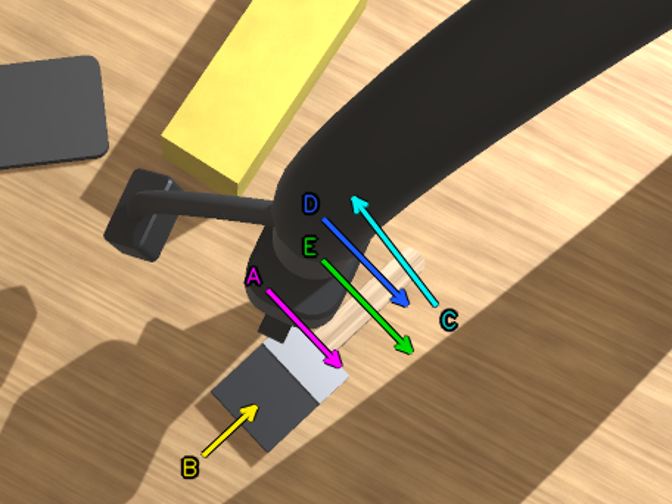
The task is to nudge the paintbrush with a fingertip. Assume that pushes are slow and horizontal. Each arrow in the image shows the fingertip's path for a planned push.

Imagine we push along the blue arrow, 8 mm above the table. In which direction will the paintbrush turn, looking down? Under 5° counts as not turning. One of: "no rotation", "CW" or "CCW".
CW
